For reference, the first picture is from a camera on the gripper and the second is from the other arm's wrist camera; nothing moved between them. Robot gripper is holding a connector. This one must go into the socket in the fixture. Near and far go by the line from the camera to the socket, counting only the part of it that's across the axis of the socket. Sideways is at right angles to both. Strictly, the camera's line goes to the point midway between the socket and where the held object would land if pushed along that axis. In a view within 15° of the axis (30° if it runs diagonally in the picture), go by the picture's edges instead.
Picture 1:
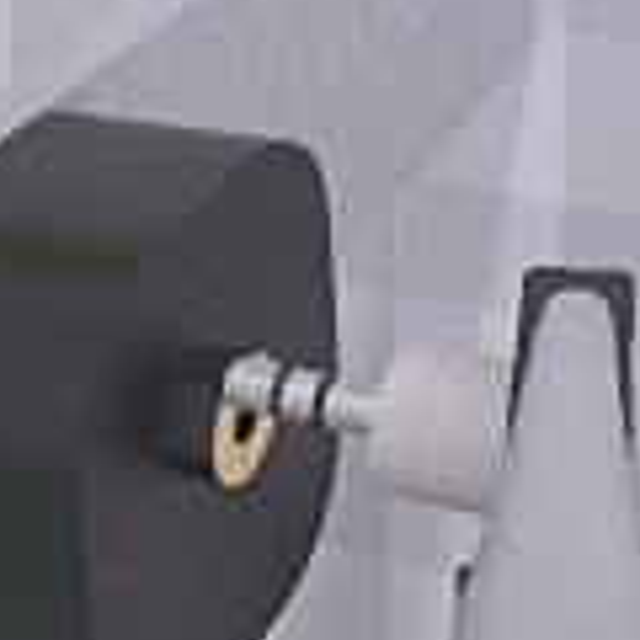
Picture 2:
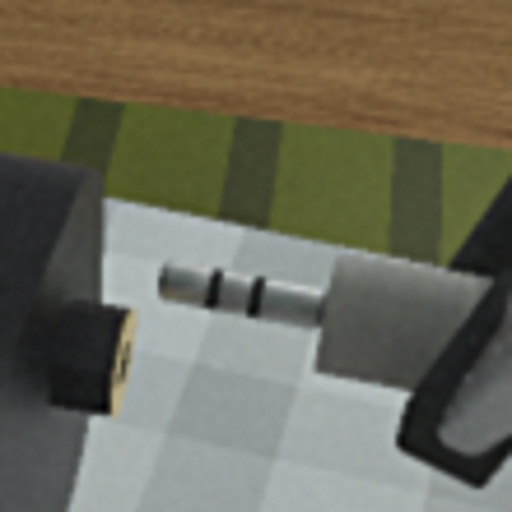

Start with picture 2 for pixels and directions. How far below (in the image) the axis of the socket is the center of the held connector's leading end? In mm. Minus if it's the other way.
-7.4
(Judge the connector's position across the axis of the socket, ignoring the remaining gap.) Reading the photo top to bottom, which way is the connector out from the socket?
Toward the top
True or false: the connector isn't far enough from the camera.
False
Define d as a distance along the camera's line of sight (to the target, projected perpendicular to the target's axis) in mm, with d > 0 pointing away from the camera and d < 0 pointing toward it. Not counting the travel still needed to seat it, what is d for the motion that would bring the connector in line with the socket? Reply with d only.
-2.0
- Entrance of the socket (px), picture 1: (246, 419)
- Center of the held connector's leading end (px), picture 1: (230, 380)
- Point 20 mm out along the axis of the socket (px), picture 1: (482, 461)
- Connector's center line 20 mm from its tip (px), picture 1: (475, 432)
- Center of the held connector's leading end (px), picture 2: (160, 279)
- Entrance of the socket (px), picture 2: (123, 362)
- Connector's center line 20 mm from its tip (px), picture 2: (399, 325)
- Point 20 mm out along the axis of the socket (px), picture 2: (365, 405)
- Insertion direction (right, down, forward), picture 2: [-0.98, -0.17, 0.10]
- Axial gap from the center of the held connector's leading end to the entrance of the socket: 1.6 mm
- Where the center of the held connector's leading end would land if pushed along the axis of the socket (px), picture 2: (142, 276)
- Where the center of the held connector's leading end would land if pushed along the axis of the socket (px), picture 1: (211, 377)
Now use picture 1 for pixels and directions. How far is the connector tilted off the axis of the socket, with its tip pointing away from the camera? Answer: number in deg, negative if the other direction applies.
-1
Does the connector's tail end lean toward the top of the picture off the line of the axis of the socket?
No
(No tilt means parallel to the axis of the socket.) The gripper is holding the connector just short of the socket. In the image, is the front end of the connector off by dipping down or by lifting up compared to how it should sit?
up
